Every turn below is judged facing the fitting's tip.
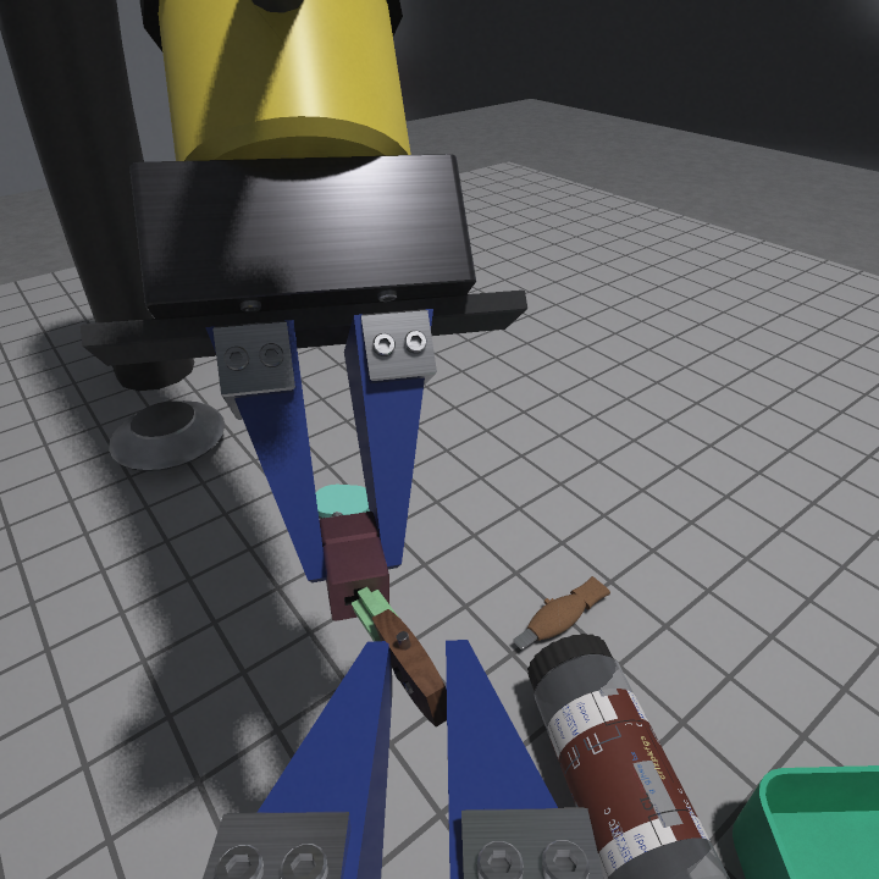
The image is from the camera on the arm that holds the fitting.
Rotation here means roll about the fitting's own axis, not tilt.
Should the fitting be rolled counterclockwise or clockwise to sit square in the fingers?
counterclockwise
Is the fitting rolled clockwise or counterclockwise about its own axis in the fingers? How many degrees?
12° clockwise
